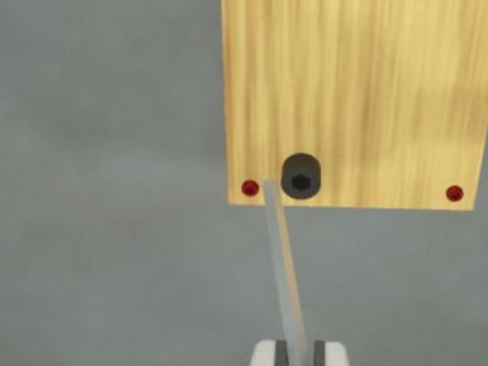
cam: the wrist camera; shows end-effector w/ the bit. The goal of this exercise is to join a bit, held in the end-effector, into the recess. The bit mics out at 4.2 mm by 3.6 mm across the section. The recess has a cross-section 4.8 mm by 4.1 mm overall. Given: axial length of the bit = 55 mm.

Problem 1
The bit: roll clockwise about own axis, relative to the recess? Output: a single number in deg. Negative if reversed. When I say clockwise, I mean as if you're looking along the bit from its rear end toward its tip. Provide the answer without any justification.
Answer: +3
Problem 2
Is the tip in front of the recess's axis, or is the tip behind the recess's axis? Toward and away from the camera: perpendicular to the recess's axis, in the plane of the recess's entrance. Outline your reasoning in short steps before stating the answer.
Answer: Tip at (270, 183), recess at (300, 183)
Gap along the axis ≈ 3.1 mm
Pushed straight in, it lands at (271, 176)
Its miss has a component of 5.6 px toward the viewer
Scale that way ≈ 3.53 px/mm
Offset = 5.6 / 3.53 = 1.6 mm
=> in front
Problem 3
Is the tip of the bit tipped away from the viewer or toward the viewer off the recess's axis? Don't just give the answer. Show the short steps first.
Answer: Tip at (270, 183)
30 mm back along its center line: (286, 286)
If it were straight, that would be at (260, 276)
The difference has a component of 11.1 px away from the viewer
At about 3.93 px/mm, that's 11.1 / 3.93 = 2.8 mm
Its rear end leans asin(2.8 / 30) = 5° that way, so its tip points toward the viewer
=> toward
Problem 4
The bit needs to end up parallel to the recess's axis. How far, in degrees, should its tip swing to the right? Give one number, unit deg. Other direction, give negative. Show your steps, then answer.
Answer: Tip at (270, 183)
30 mm back along its center line: (286, 286)
If it were straight, that would be at (260, 276)
The difference has a component of 26.4 px to the right
At about 5.24 px/mm, that's 26.4 / 5.24 = 5.0 mm
Its rear end leans asin(5.0 / 30) = 10° that way, so its tip points to the left
=> +10
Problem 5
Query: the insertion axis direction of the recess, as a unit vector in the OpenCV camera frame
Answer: [-0.01, -0.48, 0.88]
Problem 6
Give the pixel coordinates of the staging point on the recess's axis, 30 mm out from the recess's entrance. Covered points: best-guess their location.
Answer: (297, 273)
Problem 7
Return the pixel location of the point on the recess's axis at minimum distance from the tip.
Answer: (300, 191)
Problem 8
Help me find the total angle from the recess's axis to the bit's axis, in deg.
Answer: 11
